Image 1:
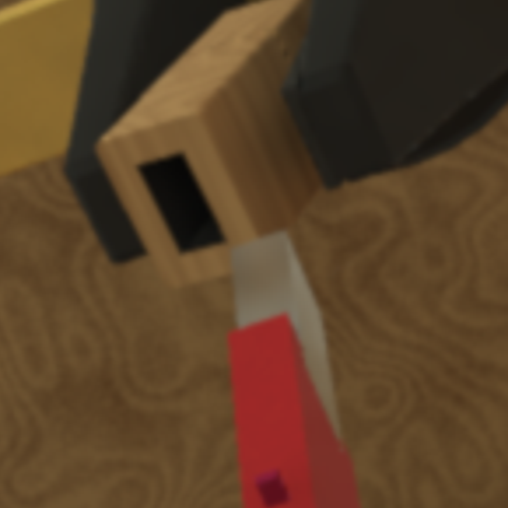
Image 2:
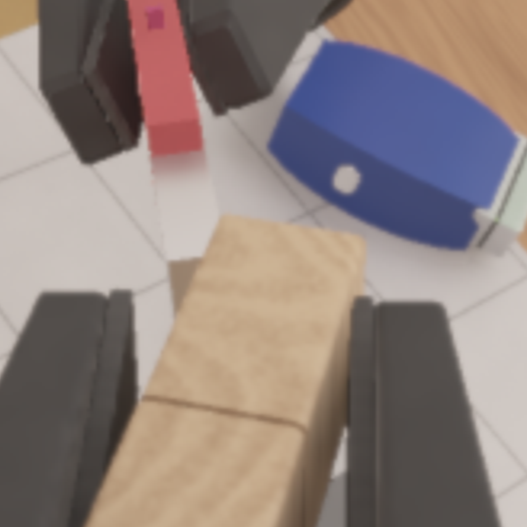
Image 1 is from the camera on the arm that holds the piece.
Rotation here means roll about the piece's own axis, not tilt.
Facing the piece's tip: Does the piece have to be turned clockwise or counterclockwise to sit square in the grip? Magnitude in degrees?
Counterclockwise, 19°
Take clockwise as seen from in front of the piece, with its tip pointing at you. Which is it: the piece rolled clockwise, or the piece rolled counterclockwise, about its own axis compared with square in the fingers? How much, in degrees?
Clockwise, 19°
